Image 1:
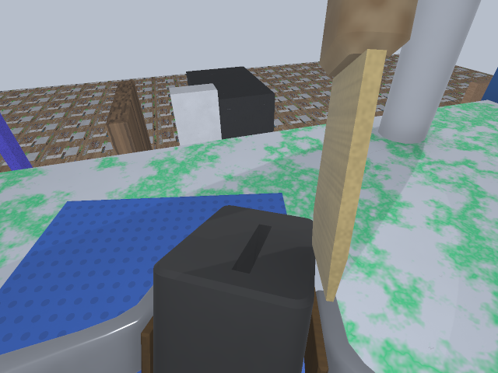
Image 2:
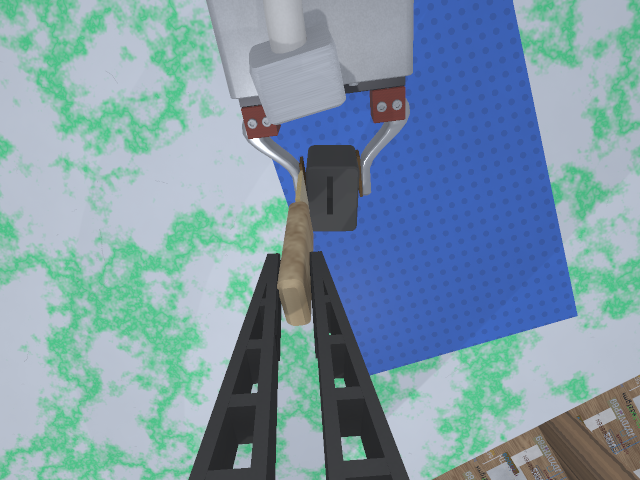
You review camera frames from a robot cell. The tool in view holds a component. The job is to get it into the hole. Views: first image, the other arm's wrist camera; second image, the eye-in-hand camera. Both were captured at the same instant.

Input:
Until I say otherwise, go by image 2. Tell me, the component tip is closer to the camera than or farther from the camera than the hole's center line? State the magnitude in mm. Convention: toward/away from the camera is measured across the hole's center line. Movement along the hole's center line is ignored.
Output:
Closer, 5.1 mm
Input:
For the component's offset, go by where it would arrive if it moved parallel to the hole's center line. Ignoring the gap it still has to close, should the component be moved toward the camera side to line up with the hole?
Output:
No
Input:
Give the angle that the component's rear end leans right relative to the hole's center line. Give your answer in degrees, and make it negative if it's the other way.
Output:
0
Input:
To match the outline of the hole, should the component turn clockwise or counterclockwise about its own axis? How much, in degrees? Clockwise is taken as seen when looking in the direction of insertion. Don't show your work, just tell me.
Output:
Clockwise, 8°
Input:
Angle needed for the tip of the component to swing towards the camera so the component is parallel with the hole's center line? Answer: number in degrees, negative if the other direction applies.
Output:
0
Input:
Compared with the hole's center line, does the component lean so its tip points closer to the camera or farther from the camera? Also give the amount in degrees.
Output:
0°
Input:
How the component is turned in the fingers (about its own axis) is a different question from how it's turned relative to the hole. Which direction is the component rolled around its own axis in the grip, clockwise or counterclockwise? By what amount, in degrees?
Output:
Counterclockwise, 8°
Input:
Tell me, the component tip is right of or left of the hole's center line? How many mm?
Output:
Left, 14.6 mm
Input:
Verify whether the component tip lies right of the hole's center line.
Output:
No
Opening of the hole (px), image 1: (255, 244)
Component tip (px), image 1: (320, 267)
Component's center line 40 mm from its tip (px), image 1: (357, 40)
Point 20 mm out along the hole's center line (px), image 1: (264, 156)
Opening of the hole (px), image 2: (329, 196)
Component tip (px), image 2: (304, 187)
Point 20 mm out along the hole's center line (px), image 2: (330, 213)
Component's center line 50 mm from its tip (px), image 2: (300, 236)
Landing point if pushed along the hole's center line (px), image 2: (304, 186)
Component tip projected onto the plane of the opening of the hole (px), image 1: (319, 270)
